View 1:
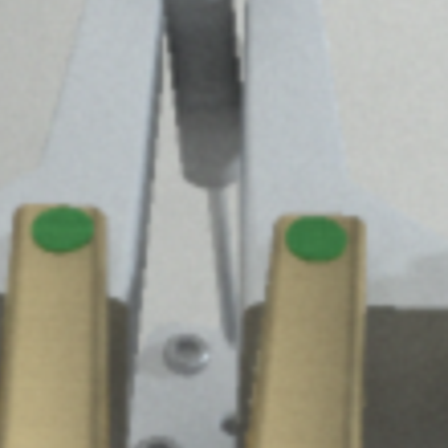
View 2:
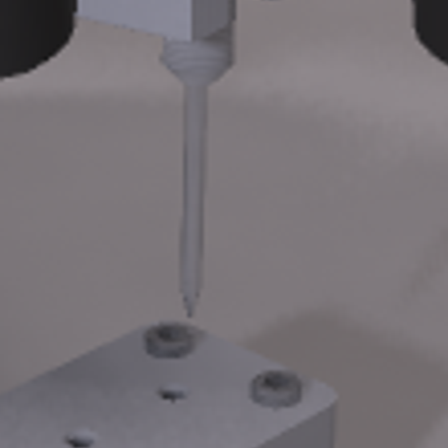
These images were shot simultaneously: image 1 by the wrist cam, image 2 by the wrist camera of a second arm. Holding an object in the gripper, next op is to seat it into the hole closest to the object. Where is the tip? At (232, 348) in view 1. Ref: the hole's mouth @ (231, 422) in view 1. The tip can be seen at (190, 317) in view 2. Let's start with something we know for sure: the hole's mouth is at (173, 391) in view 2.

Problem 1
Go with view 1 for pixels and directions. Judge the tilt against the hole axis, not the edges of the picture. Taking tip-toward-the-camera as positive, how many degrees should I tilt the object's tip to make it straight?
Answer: 3 degrees
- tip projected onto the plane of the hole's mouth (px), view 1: (229, 409)
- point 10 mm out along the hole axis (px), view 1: (235, 356)
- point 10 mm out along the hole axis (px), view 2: (173, 306)
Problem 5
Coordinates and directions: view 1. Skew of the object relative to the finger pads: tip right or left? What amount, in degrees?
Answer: right, 6 degrees
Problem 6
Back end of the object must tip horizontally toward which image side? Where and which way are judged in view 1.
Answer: Right
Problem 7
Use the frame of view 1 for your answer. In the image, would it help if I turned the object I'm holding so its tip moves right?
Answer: No
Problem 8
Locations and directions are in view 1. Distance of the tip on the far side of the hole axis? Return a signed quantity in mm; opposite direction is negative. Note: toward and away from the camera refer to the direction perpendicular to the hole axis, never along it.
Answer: 2
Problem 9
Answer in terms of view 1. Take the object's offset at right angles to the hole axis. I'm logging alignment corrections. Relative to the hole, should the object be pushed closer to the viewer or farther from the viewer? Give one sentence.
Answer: It should be pushed closer to the viewer.
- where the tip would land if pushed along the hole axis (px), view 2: (189, 395)
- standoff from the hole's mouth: 9 mm
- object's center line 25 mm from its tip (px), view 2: (197, 76)
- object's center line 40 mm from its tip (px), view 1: (204, 60)
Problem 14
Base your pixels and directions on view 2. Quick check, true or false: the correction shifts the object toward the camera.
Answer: False
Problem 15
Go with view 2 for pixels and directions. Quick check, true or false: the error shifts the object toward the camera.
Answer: True
